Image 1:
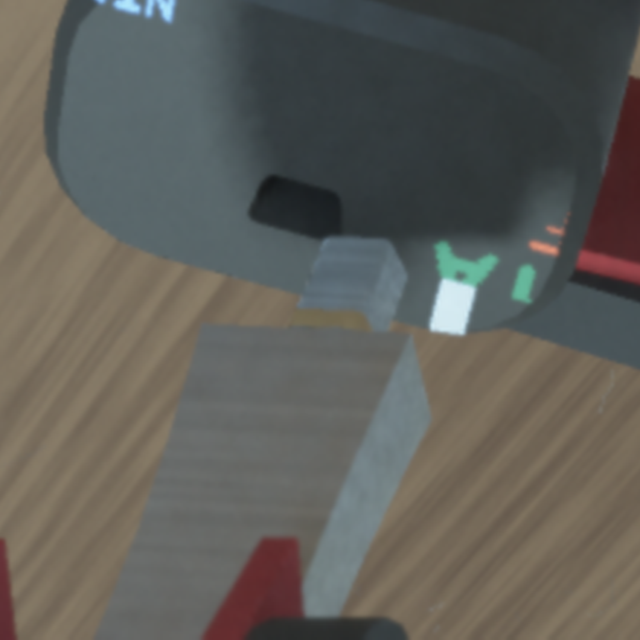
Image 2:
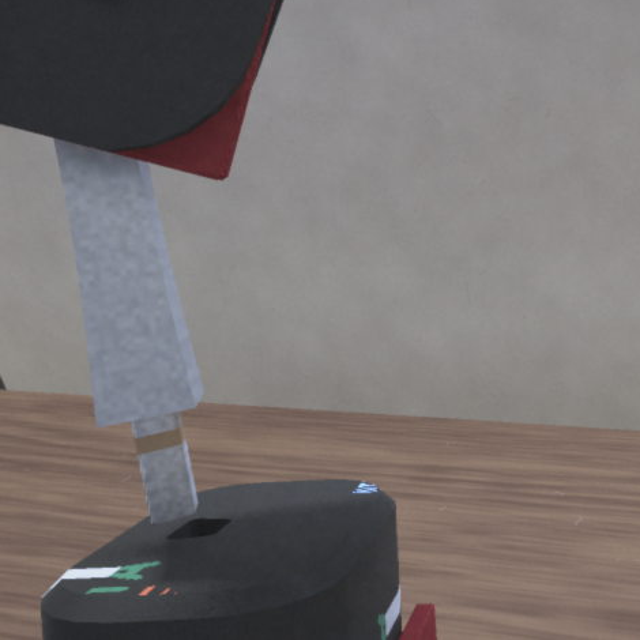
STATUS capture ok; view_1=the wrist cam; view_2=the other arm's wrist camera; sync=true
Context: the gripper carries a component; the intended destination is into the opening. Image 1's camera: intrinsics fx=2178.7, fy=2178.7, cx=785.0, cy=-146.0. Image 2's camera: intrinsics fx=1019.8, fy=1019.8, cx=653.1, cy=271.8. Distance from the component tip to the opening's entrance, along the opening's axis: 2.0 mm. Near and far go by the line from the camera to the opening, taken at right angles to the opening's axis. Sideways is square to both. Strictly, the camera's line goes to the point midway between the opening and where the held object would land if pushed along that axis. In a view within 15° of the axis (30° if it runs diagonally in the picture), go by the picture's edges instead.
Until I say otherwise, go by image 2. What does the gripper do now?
Swing the component's tail end 7 degrees right and 3 degrees towards the camera, pivoting on its tip. Roll it 19 degrees clockwise, as seen from its tail end. Move the component 1.4 mm right and 3.2 mm away from the camera. Then slide it straight in.
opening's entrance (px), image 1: [298, 207]
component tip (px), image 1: [362, 256]
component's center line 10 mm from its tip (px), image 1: [293, 433]
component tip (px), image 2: [175, 513]
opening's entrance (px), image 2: [201, 527]
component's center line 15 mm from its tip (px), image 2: [128, 275]
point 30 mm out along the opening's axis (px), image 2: [172, 64]
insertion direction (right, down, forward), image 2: [0.03, 1.00, 0.06]
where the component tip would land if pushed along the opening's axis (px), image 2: [177, 545]
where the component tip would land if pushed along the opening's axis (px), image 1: [373, 228]
